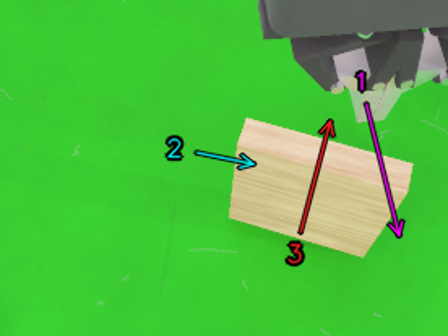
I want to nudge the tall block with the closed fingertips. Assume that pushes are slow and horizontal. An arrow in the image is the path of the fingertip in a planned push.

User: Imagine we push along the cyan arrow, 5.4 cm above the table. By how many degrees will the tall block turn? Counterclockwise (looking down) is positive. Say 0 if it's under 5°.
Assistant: 0
